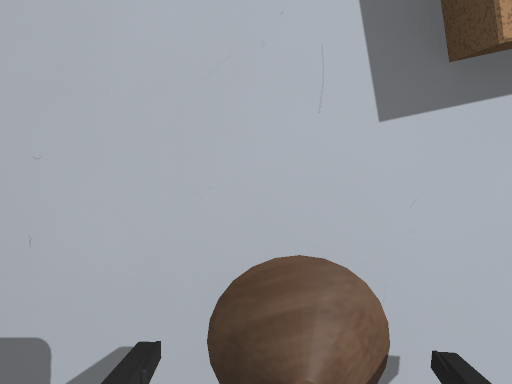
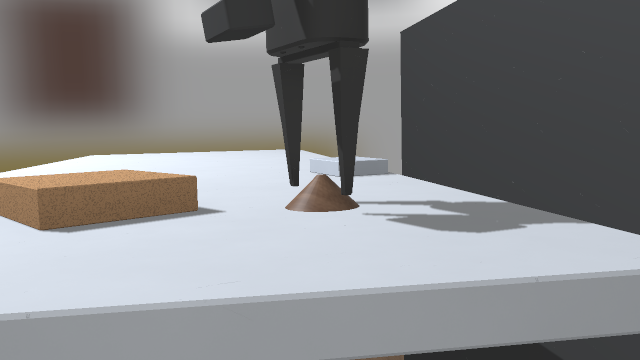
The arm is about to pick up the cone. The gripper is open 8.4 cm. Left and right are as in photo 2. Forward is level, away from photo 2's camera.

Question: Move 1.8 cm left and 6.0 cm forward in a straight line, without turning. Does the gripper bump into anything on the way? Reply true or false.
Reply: true
